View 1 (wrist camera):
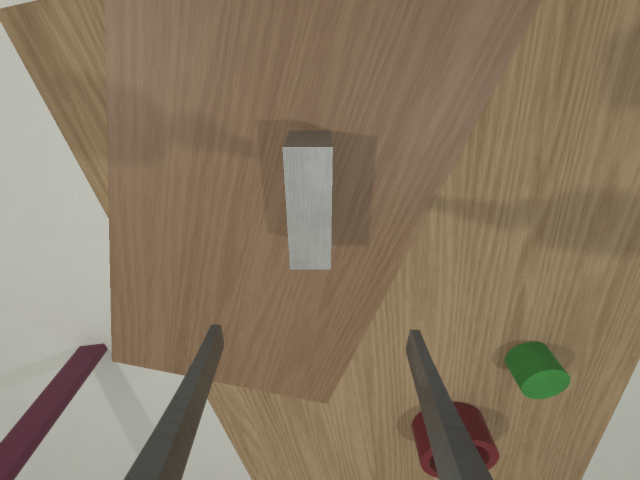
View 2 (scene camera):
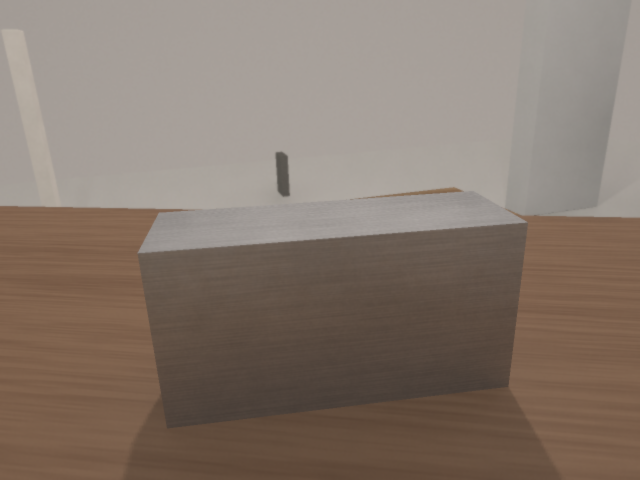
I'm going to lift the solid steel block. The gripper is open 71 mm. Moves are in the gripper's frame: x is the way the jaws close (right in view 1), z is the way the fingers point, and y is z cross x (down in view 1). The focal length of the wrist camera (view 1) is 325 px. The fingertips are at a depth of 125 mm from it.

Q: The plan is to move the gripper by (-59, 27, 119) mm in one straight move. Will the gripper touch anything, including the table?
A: No

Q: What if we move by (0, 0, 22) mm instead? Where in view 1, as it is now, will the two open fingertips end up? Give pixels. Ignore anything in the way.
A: (235, 296) and (396, 300)

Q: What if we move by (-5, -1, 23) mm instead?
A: (224, 291) and (384, 295)

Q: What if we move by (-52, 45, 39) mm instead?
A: (158, 337) and (286, 340)
